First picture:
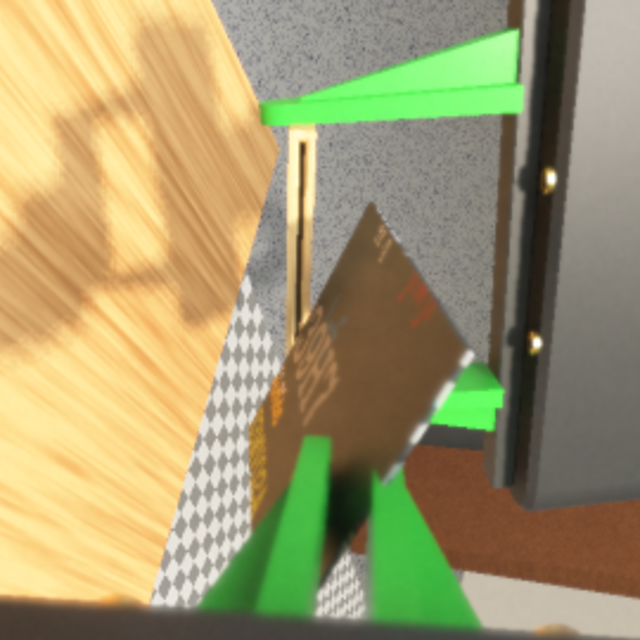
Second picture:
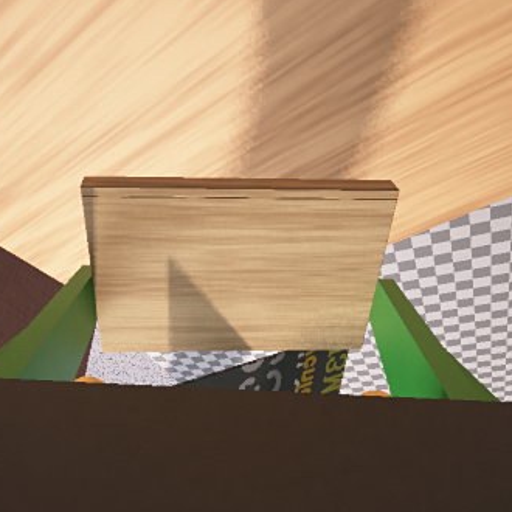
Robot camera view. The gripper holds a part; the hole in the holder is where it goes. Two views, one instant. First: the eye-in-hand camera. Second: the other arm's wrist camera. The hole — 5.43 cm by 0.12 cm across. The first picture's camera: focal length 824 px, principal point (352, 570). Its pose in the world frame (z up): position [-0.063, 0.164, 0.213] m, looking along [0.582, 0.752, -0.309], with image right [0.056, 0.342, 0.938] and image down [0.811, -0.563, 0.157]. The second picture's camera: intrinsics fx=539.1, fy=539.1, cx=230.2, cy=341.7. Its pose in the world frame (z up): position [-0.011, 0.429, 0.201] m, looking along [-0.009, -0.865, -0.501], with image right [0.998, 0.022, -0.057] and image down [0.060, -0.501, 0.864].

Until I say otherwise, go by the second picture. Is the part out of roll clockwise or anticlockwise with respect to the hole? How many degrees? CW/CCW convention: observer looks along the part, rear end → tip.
clockwise, 26 degrees

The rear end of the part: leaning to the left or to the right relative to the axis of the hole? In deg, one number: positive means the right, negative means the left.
-1

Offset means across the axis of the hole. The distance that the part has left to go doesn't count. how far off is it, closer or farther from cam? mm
closer, 1.1 mm

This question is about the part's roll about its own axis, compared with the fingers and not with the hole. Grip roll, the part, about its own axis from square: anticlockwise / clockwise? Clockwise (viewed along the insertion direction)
clockwise

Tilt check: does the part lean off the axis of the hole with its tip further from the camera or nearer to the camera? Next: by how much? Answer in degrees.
further, 4 degrees
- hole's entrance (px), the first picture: (298, 287)
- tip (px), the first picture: (307, 322)
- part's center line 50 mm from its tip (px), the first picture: (326, 420)
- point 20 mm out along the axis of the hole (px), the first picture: (297, 319)
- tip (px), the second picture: (261, 358)
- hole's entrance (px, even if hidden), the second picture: (233, 344)
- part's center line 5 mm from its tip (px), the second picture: (259, 375)
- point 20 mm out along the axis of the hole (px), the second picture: (230, 407)
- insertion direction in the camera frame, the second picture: [0.04, -0.79, -0.61]
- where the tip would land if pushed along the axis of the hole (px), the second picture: (262, 349)
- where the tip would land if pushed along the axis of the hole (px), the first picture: (307, 317)

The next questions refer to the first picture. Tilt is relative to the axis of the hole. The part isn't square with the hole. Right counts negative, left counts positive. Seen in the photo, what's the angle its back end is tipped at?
-3°
